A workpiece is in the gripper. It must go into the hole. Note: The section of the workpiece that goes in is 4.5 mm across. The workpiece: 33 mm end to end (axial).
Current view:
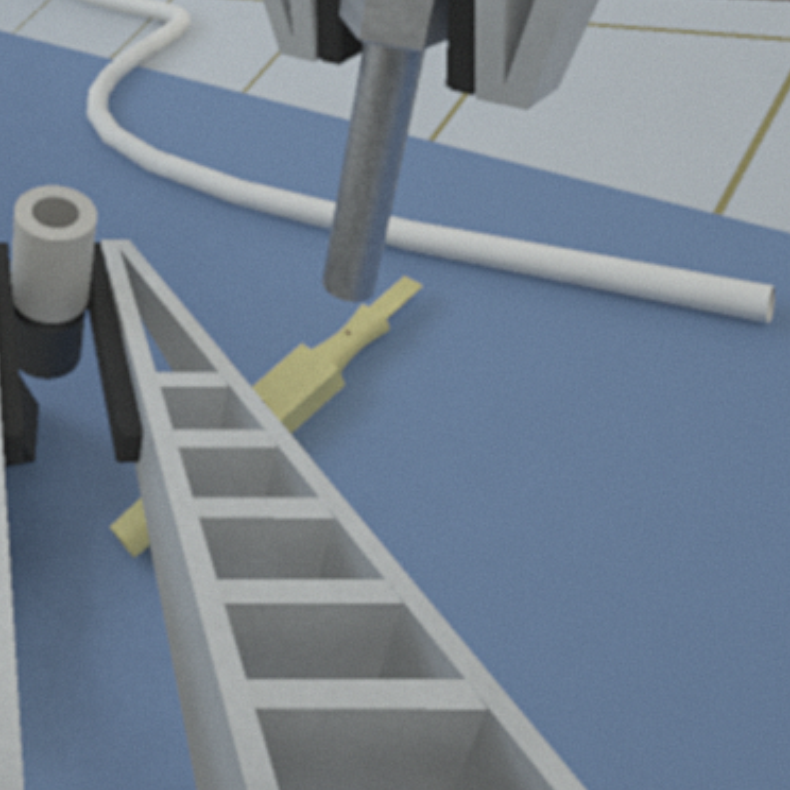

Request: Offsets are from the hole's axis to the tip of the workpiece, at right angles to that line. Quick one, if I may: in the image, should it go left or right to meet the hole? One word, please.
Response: left
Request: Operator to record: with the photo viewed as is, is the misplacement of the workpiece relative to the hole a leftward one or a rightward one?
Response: Rightward
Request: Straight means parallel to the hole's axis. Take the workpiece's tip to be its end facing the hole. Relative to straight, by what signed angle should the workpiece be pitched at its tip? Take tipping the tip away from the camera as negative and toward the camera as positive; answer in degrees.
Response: -3°
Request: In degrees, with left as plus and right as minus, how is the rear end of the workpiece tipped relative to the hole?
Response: +4°
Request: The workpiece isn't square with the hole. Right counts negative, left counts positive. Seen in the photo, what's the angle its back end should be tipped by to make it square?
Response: -4°
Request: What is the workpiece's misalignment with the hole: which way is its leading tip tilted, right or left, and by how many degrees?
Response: Right, 4 degrees
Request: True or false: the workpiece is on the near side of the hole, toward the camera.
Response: True
